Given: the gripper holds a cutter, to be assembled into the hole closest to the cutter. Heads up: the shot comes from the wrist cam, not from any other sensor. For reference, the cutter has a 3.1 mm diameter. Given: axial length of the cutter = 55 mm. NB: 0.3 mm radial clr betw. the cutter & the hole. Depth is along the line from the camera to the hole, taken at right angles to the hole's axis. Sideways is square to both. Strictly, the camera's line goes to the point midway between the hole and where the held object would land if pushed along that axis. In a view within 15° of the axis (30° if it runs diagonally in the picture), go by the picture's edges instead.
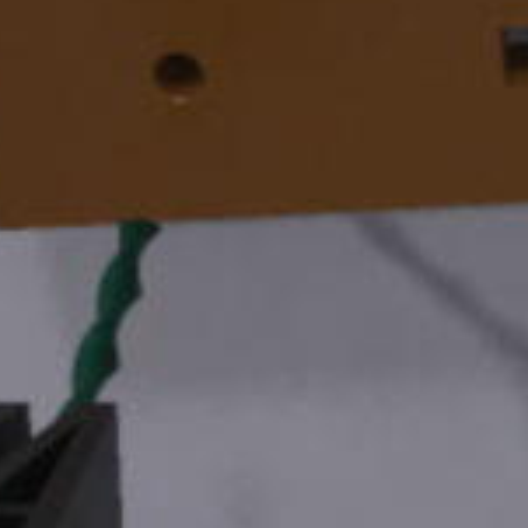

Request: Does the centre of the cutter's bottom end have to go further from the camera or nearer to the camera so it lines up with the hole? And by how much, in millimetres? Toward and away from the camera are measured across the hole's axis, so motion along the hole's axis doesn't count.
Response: 8.7 mm nearer

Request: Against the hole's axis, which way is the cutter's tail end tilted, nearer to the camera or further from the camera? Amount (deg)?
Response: 5.1 degrees further

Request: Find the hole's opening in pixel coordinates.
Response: (179, 76)

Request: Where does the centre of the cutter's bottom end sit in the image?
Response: (141, 226)

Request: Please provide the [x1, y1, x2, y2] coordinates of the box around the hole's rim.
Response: [154, 54, 204, 99]

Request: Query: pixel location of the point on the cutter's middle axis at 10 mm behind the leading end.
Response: (113, 312)

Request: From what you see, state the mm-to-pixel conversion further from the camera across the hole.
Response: 11.8

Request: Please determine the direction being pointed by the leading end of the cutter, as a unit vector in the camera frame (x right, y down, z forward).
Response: [0.04, -0.63, 0.77]

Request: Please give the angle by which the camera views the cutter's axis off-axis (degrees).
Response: 39.0

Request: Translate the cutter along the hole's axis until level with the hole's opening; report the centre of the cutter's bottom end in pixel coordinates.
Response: (158, 175)

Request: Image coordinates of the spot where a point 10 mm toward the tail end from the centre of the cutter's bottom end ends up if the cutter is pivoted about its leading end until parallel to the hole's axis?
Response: (115, 302)
